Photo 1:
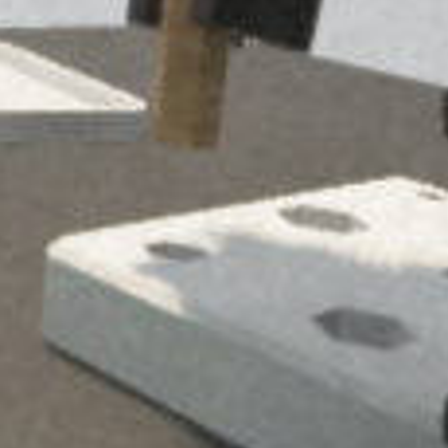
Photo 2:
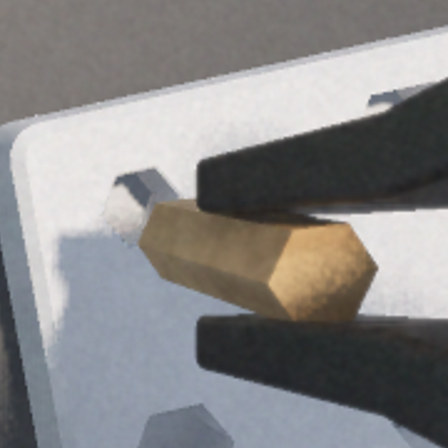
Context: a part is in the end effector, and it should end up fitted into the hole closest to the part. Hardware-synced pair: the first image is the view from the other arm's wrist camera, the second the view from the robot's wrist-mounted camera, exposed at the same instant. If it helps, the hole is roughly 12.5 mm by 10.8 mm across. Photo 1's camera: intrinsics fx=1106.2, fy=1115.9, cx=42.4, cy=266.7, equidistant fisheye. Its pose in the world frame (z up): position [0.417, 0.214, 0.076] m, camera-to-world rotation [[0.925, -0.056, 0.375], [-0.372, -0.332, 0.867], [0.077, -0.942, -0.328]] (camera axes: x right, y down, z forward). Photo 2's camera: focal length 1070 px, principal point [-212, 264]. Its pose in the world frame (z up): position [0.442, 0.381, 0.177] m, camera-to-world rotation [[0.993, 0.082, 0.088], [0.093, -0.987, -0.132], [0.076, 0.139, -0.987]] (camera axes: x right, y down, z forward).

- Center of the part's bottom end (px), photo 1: [183, 141]
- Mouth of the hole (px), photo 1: [175, 249]
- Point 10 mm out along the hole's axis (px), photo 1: [182, 194]
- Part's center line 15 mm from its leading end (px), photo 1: [192, 51]
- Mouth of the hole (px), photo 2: [142, 206]
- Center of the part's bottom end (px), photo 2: [180, 238]
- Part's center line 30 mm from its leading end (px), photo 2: [301, 269]
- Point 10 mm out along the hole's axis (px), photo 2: [170, 212]
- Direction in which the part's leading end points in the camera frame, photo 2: [-0.08, -0.14, 0.99]
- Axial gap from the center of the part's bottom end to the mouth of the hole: 19.9 mm
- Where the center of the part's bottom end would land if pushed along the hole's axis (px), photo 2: [123, 223]
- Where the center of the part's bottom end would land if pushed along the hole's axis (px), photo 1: [170, 255]

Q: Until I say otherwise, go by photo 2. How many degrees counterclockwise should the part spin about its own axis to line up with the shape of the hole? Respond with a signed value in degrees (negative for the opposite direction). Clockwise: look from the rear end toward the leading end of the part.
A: 5

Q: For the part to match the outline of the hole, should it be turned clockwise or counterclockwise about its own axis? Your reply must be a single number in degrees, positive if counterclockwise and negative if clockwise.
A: 5

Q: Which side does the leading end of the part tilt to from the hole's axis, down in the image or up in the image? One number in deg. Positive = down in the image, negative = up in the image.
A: 0

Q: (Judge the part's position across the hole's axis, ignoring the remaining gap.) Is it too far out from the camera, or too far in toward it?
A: Too far in toward the camera, 2.2 mm.

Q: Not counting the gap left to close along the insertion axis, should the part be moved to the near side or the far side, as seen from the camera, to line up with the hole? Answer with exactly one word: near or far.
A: far
